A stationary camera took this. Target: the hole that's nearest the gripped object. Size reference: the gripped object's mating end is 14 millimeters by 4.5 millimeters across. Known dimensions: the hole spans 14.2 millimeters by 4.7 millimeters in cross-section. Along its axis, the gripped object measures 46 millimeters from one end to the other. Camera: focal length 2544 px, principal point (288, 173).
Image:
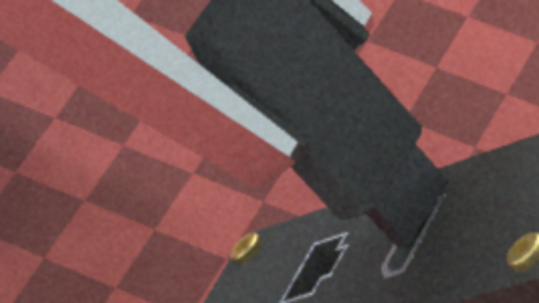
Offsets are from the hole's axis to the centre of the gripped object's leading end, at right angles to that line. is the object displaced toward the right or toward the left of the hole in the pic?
toward the right
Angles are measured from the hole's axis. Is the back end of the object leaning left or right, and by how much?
Right, 2°
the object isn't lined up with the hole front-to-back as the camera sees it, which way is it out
back, away from the camera
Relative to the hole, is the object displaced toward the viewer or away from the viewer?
Away from the viewer
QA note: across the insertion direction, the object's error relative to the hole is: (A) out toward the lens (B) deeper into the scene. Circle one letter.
B
